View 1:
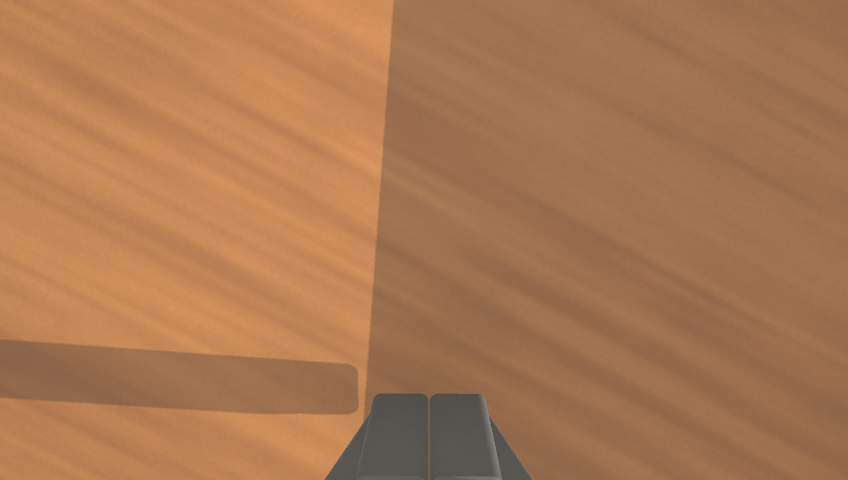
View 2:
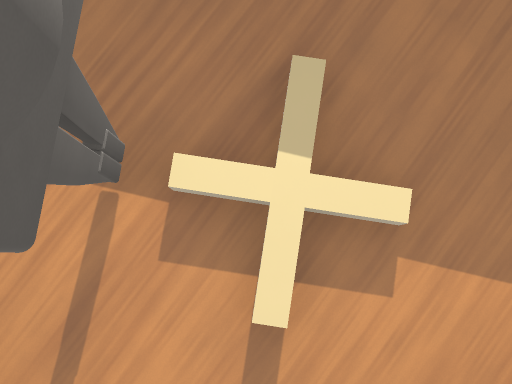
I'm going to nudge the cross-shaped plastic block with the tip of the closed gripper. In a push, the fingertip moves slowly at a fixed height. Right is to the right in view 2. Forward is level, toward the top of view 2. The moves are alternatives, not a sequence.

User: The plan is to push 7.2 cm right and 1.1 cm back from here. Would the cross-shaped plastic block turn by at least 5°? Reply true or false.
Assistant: false

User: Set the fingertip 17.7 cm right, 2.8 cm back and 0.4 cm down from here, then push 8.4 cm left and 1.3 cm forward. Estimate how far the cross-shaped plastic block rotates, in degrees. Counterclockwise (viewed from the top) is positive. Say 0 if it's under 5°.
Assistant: 0

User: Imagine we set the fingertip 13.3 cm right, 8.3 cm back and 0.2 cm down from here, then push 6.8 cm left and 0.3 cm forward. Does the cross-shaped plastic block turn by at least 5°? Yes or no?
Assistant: Yes

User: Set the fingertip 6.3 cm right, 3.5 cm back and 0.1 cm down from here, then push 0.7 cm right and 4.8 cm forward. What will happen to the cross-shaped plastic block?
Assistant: It slides, and turns clockwise by about 35° (seen from above).

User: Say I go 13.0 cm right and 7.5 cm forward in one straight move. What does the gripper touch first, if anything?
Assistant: The cross-shaped plastic block

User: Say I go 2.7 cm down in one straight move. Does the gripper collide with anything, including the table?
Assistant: Yes.

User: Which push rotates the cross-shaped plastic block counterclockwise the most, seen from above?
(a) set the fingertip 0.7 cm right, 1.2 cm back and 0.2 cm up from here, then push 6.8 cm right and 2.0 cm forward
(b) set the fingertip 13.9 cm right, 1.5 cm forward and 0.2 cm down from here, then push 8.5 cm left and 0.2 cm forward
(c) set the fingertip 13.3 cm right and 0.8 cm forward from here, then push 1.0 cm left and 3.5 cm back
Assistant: (b)

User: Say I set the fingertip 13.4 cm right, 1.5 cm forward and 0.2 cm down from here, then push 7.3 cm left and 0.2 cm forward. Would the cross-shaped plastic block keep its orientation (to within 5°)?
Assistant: No

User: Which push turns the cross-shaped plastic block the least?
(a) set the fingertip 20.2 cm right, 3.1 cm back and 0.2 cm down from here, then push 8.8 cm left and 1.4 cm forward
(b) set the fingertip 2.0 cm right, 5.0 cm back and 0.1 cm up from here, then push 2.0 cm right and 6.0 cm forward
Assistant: (a)

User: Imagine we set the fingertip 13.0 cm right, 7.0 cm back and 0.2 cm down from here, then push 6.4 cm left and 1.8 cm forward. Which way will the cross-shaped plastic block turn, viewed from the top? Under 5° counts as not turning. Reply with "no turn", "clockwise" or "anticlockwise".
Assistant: clockwise

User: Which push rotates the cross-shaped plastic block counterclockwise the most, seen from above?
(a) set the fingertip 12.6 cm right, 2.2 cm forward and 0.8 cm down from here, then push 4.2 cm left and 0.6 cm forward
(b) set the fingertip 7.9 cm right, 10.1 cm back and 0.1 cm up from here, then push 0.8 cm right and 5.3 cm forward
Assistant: (a)
